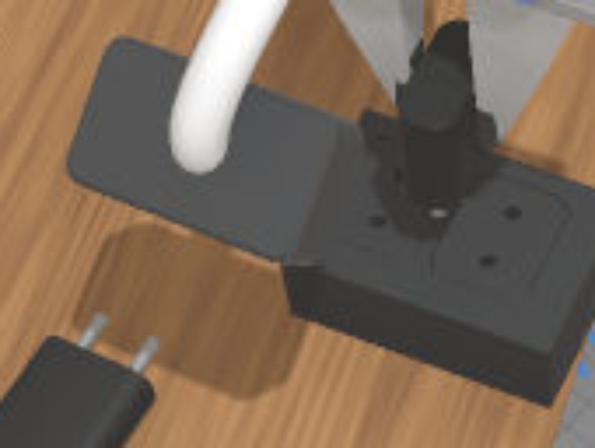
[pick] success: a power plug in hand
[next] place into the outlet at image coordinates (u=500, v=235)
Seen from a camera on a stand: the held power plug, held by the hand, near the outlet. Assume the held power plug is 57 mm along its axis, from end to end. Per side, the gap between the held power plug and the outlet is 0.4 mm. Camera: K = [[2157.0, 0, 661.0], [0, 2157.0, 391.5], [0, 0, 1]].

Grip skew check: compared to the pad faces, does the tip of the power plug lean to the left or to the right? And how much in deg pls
2.1° left

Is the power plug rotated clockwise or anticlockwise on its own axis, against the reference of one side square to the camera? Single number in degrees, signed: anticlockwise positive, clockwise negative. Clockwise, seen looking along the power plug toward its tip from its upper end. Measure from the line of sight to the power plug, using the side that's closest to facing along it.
-26.4

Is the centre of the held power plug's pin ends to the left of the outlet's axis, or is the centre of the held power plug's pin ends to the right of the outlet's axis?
Left

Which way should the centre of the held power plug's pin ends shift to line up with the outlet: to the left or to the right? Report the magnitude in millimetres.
13.4 mm right

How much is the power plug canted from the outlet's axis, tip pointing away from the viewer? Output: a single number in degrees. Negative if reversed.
1.0

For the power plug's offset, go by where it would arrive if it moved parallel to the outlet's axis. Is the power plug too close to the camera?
No.

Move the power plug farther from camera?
No

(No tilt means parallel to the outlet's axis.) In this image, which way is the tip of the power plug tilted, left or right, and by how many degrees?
Left, 1.8 degrees

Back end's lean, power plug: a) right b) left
a

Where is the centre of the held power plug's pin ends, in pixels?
[451, 188]

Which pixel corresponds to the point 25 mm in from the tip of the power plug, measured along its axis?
[449, 139]

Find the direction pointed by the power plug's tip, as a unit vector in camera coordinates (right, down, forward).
[-0.06, 0.48, 0.87]

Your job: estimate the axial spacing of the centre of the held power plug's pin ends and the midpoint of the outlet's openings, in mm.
17.3

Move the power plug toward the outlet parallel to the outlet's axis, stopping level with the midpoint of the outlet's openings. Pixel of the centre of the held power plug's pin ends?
[454, 220]
